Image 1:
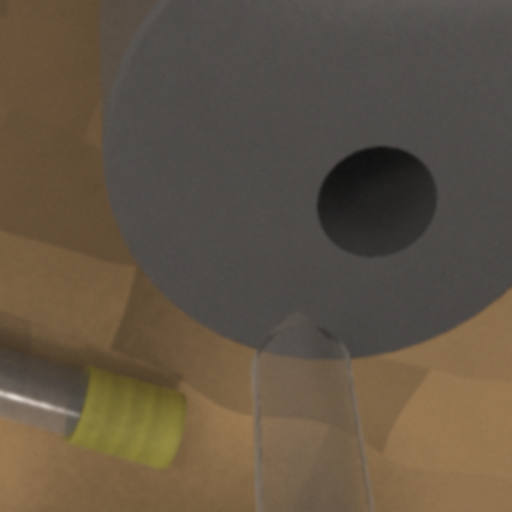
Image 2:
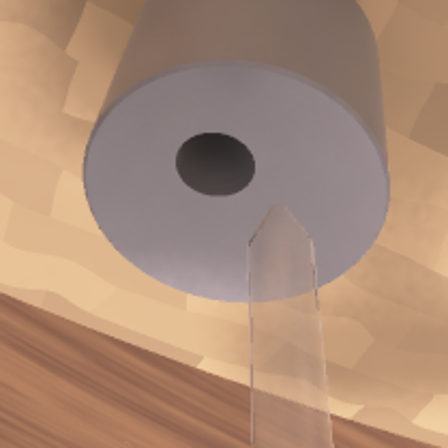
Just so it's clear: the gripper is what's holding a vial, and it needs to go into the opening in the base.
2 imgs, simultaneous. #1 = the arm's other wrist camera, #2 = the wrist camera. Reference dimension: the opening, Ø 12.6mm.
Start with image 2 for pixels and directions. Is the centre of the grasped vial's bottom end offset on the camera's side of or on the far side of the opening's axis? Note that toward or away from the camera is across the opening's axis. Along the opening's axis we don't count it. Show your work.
Image 2: leading end at [278, 209], opening at [215, 165]
Image 1: leading end at [296, 323], opening at [377, 202]
Let g be the gap along the axis, d the offset away from image 2's camera, and s the offset to the right in image 2
s ≈ 10.0 mm
In image 2 it looks 4.4 mm out along the axis: 0.61 g + 0.79 d - 0.05 s = 4.4
In image 1 it looks 7.1 mm out along the axis: 0.48 g - 0.76 d - 0.43 s = 7.1
Solving: g = 15.1 mm, d = -5.5 mm
Answer: camera's side

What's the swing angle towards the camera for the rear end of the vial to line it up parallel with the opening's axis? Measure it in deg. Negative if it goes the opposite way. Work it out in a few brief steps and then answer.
If it were straight, the vial would be seen about 40° from end-on
It's seen about 42° from end-on
Its rear end leans 42 - 40 = 2° away from the camera, so its leading end points towards the camera
Answer: 2

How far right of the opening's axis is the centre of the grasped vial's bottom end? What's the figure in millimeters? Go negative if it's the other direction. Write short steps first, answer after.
Leading end at [278, 209], opening at [215, 165]
Gap along the axis ≈ 15.0 mm
Pushed straight in, it lands at [283, 146]
Its miss has a component of 64.9 px right
Scale that way ≈ 6.46 px/mm
Offset = 64.9 / 6.46 = 10.0 mm
Answer: 10.0

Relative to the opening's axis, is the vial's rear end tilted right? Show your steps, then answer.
Leading end at [278, 209]
30 mm back along its center line: [288, 382]
If it were straight, that would be at [263, 377]
The difference has a component of 26.1 px right
At about 8.79 px/mm, that's 26.1 / 8.79 = 3.0 mm
Its rear end leans asin(3.0 / 30) = 6° that way, so its leading end points left
Answer: yes
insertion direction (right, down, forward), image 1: [-0.10, -0.31, 0.95]
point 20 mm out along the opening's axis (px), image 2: [199, 251]
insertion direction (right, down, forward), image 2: [0.10, -0.53, 0.84]
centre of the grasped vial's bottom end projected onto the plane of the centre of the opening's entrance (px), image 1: [275, 245]

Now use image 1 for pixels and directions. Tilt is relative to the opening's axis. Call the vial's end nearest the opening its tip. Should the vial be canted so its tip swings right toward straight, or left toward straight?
Left
